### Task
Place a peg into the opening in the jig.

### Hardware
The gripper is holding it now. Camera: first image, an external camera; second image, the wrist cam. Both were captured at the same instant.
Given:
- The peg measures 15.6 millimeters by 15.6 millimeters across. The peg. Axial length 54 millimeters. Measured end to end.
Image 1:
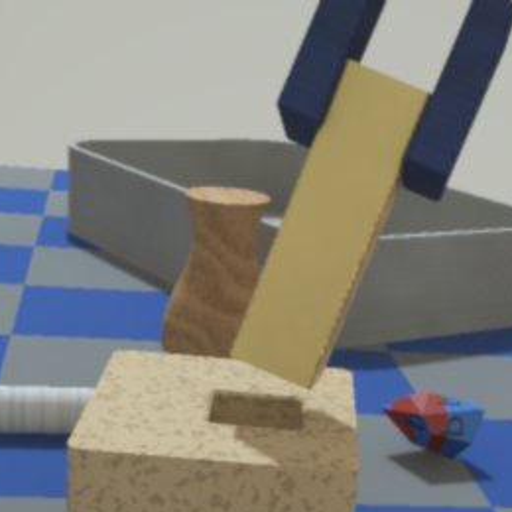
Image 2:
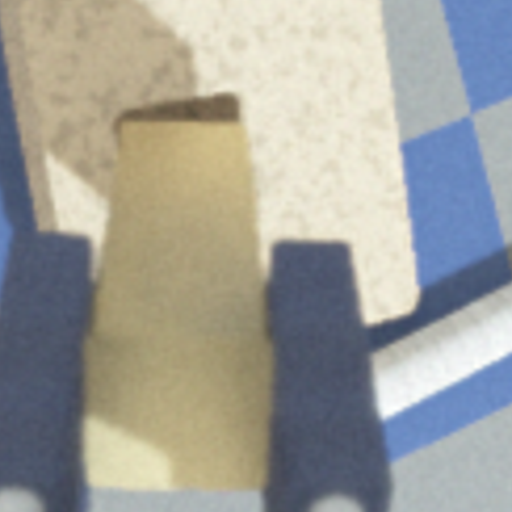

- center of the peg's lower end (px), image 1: (275, 368)
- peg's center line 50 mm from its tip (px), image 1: (383, 102)
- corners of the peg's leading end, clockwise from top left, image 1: (228, 355), (244, 348), (320, 380), (309, 390)
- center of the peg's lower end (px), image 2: (183, 181)
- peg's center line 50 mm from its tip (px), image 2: (178, 393)
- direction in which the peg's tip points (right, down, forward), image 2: [-0.04, -0.30, 0.95]
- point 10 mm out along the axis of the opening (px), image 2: (208, 177)
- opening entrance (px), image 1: (256, 409)
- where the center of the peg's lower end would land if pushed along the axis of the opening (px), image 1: (272, 410)
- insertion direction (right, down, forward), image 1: [-0.09, 0.92, 0.39]
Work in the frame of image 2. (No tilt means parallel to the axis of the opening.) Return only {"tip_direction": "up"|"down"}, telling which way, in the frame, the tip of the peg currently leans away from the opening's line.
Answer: {"tip_direction": "up"}
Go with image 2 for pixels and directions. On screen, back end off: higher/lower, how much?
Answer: Lower, 11°
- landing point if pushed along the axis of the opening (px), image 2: (167, 170)
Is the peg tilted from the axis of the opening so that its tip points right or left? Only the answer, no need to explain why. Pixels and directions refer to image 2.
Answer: right
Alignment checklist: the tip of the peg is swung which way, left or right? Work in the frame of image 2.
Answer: right
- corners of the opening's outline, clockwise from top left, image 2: (114, 114), (238, 89), (257, 211), (136, 240)
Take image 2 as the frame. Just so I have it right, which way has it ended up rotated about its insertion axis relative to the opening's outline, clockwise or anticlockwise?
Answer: Clockwise
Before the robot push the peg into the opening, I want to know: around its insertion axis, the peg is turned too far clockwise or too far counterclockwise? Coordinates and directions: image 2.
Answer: Too far clockwise
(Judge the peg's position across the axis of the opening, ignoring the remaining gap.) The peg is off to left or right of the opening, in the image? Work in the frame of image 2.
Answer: Left
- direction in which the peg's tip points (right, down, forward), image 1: [-0.38, 0.90, 0.22]
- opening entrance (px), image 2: (187, 164)
